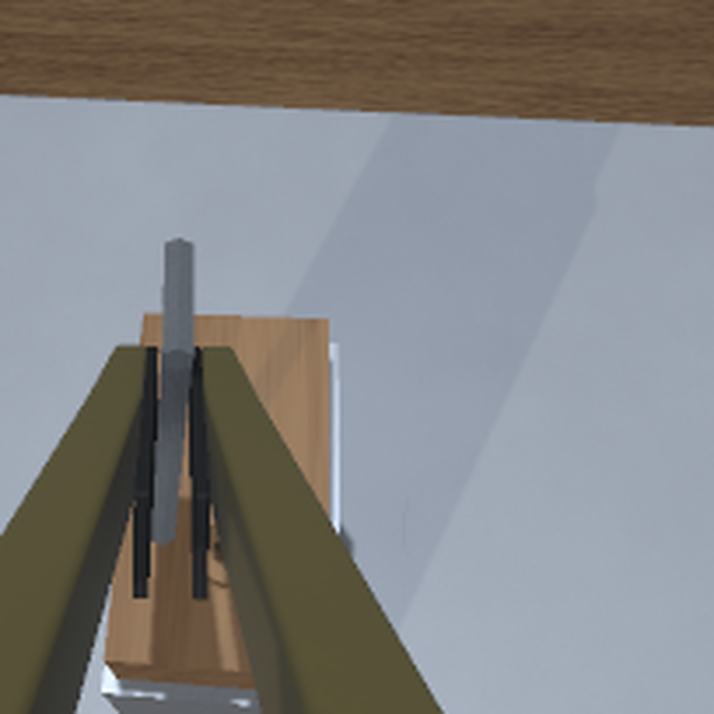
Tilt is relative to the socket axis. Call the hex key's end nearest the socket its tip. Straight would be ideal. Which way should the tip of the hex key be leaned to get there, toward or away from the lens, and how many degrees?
Away from the lens, 9°

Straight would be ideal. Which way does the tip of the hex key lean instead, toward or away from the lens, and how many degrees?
Toward the lens, 9°

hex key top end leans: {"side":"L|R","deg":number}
{"side":"R","deg":11}

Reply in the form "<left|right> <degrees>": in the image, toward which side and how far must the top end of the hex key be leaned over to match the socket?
left 11

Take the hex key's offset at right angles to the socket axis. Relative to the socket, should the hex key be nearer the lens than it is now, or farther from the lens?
Nearer

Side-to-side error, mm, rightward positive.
-9 mm

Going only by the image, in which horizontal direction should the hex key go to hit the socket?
Rightward
